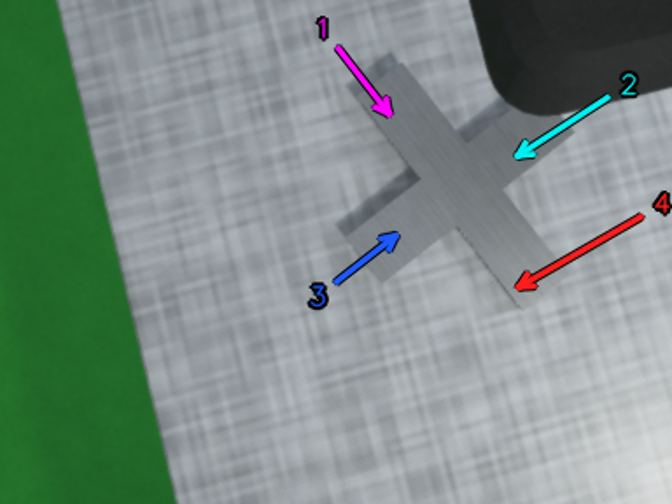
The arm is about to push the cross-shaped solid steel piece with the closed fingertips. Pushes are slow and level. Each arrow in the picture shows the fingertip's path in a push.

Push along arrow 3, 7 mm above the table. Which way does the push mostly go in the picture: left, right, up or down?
right

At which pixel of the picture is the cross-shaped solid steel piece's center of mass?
(461, 185)

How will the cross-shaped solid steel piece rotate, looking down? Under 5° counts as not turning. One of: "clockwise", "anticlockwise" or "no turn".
no turn
